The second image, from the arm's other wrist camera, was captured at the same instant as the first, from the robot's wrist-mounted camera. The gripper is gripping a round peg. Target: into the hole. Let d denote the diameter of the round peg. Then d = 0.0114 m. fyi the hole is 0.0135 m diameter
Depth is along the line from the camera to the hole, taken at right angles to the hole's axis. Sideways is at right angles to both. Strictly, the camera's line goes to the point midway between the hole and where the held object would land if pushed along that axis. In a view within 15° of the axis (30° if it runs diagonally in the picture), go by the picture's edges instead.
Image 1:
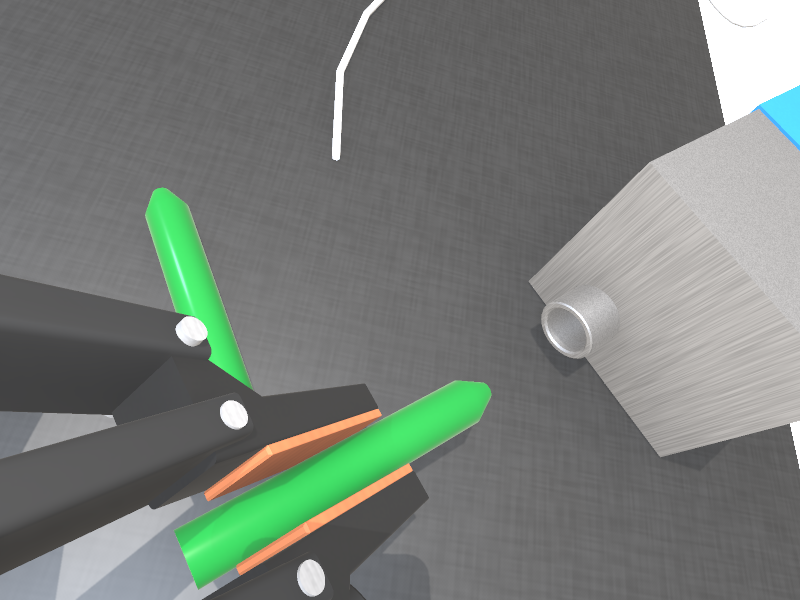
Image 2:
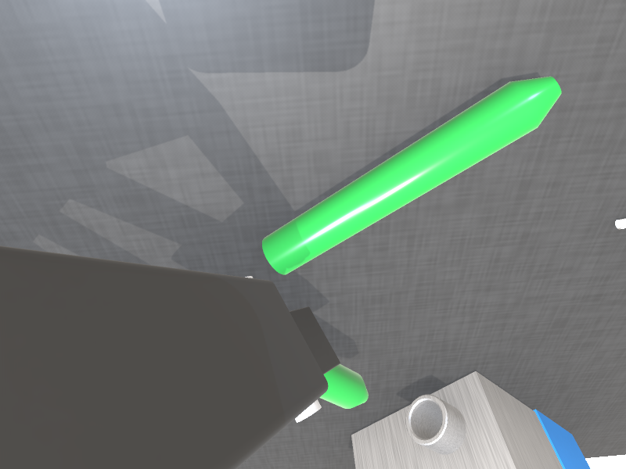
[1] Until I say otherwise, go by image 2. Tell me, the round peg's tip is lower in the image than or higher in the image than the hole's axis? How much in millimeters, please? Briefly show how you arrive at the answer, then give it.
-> Tip at (362, 396), hole at (425, 418)
Gap along the axis ≈ 33.3 mm
Pushed straight in, it lands at (423, 426)
Its miss has a component of 8.3 px down in the image
Scale that way ≈ 2.88 px/mm
Offset = 8.3 / 2.88 = 2.9 mm
Answer: lower, 2.9 mm
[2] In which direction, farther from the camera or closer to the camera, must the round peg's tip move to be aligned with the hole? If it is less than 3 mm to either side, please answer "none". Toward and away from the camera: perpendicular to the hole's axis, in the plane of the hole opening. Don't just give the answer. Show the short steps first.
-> Image 2: tip at (362, 396), hole at (425, 418)
Image 1: tip at (485, 390), hole at (564, 331)
Let g be the gap along the axis, d the offset away from image 2's camera, and s the offset downward in image 2
s ≈ 2.9 mm
In image 2 it looks 19.8 mm out along the axis: 0.61 g + 0.8 d - 0.01 s = 19.8
In image 1 it looks 1.6 mm across the axis (down is positive): 0.74 d + 0.67 s = 1.6
Solving: g = 33.1 mm, d = -0.5 mm
Answer: none
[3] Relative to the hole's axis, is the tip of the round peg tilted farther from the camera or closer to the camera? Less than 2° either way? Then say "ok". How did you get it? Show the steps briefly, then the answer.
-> If it were straight, the round peg would be seen about 45° from end-on
It's seen about 40° from end-on
Its tail end leans 45 - 40 = 5° closer to the camera, so its tip points farther from the camera
Answer: farther
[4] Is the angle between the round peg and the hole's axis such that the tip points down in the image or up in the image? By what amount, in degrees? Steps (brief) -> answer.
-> Tip at (362, 396)
10 mm back along its center line: (343, 386)
If it were straight, that would be at (341, 385)
The difference has a component of 0.5 px down in the image
At about 3.35 px/mm, that's 0.5 / 3.35 = 0.1 mm
Its tail end leans asin(0.1 / 10) = 1° that way, so its tip points up in the image
Answer: up, 1°
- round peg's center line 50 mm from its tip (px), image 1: (305, 491)
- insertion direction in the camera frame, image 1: [0.80, -0.40, 0.44]
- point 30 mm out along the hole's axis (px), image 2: (372, 390)
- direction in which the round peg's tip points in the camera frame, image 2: [0.67, 0.50, 0.55]
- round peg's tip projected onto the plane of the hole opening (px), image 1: (573, 332)
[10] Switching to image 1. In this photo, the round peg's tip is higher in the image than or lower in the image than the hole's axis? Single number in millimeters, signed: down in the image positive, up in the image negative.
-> 1.6
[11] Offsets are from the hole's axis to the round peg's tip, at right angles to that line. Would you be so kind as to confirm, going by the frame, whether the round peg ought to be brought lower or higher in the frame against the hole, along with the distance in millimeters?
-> Higher, 1.6 mm
